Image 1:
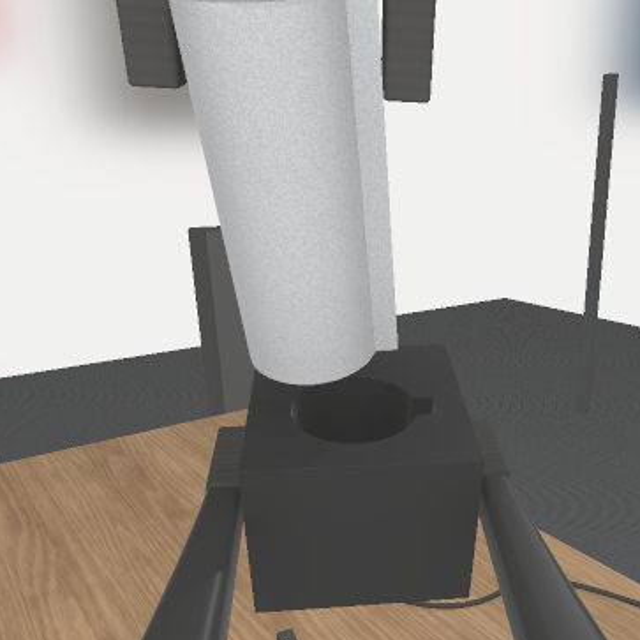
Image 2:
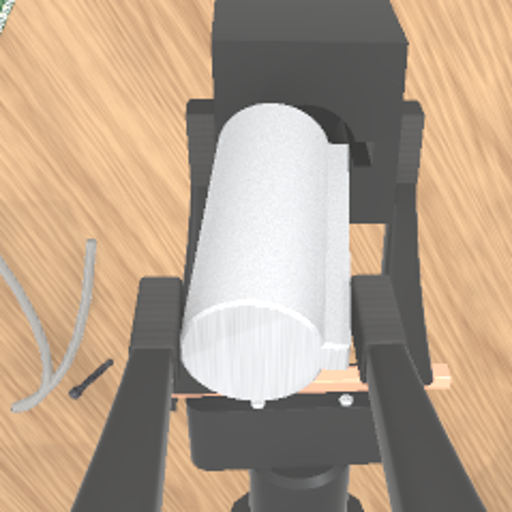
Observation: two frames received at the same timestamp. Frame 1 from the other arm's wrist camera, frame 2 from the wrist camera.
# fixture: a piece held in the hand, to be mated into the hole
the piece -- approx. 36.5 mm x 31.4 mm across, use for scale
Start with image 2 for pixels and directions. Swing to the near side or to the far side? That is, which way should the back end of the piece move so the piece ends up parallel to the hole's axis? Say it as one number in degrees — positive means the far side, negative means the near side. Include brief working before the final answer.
Leading end at [274, 150]
50 mm back along its center line: [261, 268]
If it were straight, that would be at [279, 247]
The difference has a component of 20.9 px to the far side
At about 3.54 px/mm, that's 20.9 / 3.54 = 5.9 mm
Its back end leans asin(5.9 / 50) = 7° that way, so its leading end points to the near side
Final answer: -7

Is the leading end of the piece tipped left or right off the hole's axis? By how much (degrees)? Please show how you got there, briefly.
Leading end at [274, 150]
50 mm back along its center line: [261, 268]
If it were straight, that would be at [279, 247]
The difference has a component of 20.2 px left
At about 4.25 px/mm, that's 20.2 / 4.25 = 4.8 mm
Its back end leans asin(4.8 / 50) = 6° that way, so its leading end points right
Final answer: 6° right

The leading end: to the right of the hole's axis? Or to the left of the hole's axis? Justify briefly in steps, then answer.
Leading end at [274, 150], hole at [304, 154]
Gap along the axis ≈ 13.1 mm
Pushed straight in, it lands at [272, 130]
Its miss has a component of 29.3 px left
Scale that way ≈ 3.35 px/mm
Offset = 29.3 / 3.35 = 8.7 mm
Final answer: Left

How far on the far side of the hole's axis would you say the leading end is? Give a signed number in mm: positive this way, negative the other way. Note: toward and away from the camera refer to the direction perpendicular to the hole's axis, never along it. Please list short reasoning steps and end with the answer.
Image 2: leading end at [274, 150], hole at [304, 154]
Image 1: leading end at [314, 348], hole at [354, 407]
Let g be the gap along the axis, d the offset away from image 2's camera, and s the offset to the right in image 2
s ≈ -8.8 mm
In image 2 it looks -1.9 mm out along the axis: 0.45 g + 0.89 d + 0.03 s = -1.9
In image 1 it looks 15.0 mm out along the axis: 0.85 g - 0.53 d + 0.06 s = 15.0
Solving: g = 13.0 mm, d = -8.4 mm
Final answer: -8.4

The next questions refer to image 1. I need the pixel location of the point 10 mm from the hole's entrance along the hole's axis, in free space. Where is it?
[353, 373]

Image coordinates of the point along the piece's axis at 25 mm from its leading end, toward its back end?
[300, 258]

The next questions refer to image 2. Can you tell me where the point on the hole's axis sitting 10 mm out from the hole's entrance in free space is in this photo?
[306, 169]

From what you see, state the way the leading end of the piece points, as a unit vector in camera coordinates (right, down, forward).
[-0.01, -0.68, 0.74]

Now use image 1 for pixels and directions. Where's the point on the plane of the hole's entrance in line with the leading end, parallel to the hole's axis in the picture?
[316, 393]

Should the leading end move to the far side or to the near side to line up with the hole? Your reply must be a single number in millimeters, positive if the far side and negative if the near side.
-7.6
